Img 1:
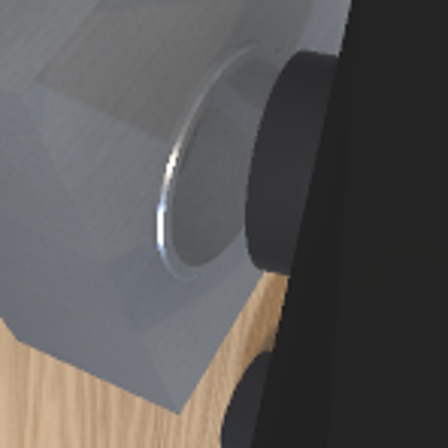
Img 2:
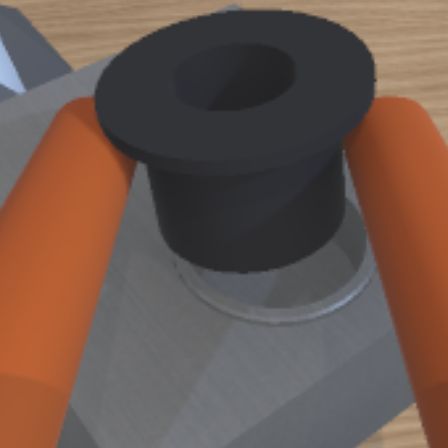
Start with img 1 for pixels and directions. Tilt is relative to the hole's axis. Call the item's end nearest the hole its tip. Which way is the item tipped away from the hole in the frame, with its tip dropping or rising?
dropping
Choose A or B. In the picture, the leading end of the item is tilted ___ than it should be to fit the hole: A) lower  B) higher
A
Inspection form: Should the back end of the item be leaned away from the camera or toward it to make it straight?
The back end should be leaned 4° toward the camera.
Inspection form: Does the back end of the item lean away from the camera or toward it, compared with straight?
The back end leans 4° away from the camera.
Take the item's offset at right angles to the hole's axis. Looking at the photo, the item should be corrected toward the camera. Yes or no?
No
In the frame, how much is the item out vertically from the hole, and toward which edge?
2.4 mm, toward the top edge
